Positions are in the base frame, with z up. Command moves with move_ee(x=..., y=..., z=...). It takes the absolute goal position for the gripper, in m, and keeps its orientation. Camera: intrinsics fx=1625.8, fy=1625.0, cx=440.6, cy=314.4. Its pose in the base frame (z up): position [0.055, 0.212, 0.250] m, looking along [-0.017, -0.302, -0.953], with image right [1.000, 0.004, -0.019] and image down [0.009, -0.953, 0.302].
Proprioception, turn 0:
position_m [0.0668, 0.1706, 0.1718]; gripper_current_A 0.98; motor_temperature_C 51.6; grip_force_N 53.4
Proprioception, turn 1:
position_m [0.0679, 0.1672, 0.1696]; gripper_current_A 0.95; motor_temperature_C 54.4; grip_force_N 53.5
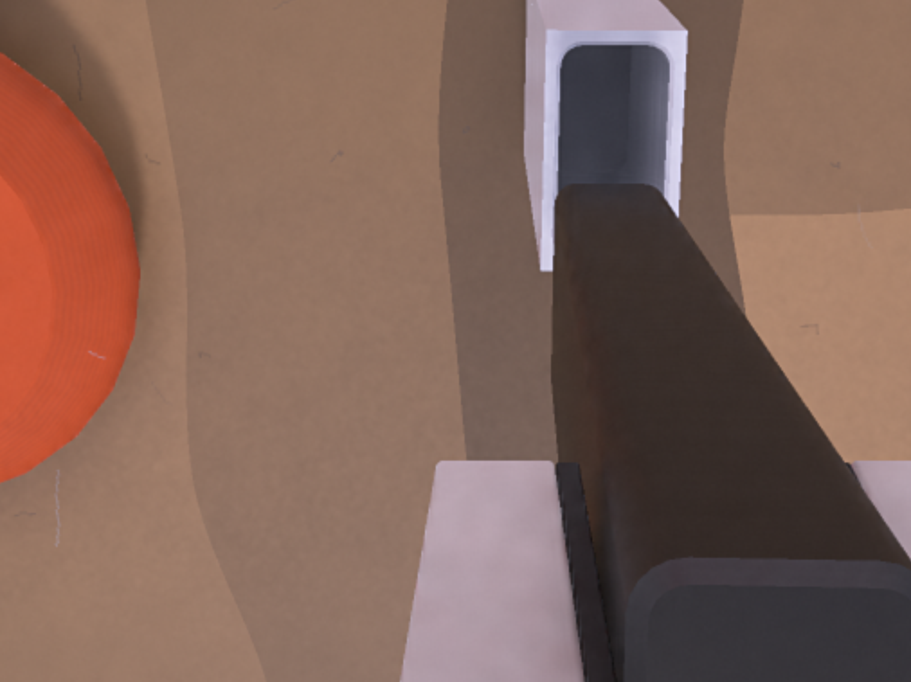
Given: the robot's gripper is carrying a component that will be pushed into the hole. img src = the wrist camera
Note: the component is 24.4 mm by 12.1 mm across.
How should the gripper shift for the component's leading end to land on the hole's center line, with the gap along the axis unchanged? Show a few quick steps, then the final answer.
Now at [0.0679, 0.1672, 0.1696]
Move by [0.0011, 0.0132, 0.0000]
x: 0.0679 + 0.0011 = 0.0690
y: 0.1672 + 0.0132 = 0.1804
z: 0.1696 + 0.0000 = 0.1696
Answer: move_ee(x=0.0690, y=0.1804, z=0.1696)
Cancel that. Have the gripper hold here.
move_ee(x=0.0679, y=0.1672, z=0.1696)
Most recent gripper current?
0.95 A
